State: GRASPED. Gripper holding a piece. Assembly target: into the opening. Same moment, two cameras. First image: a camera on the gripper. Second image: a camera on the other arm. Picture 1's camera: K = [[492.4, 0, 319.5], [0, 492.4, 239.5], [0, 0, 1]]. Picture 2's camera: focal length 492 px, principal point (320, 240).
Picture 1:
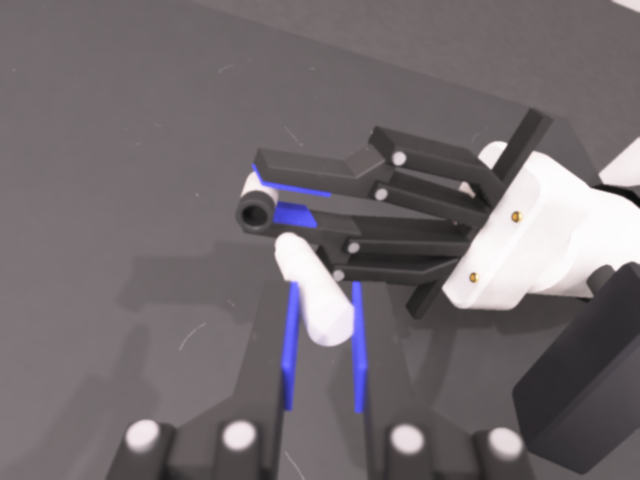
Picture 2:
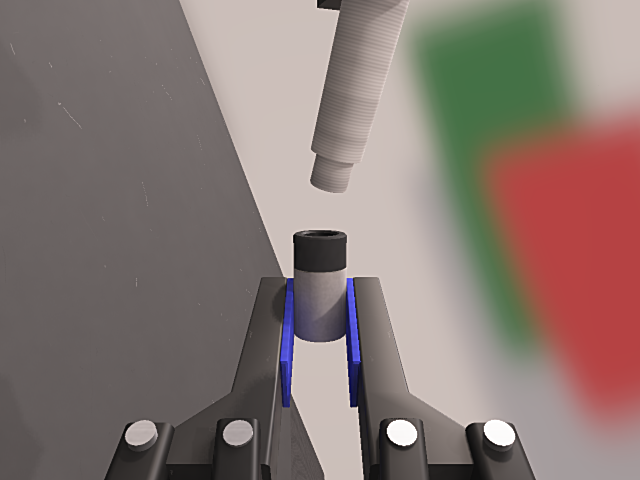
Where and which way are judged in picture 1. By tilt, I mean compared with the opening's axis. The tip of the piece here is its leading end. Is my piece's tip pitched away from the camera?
Yes.
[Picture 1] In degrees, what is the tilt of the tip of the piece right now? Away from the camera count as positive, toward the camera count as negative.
+12°
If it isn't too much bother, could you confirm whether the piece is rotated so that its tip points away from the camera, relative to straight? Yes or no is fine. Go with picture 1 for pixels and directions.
Yes
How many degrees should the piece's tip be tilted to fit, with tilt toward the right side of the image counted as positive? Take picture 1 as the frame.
15°
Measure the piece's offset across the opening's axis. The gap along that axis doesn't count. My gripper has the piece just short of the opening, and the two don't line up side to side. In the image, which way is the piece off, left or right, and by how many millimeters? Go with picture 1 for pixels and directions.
Right, 12 mm
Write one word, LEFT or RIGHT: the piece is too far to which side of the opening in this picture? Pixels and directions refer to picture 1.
RIGHT
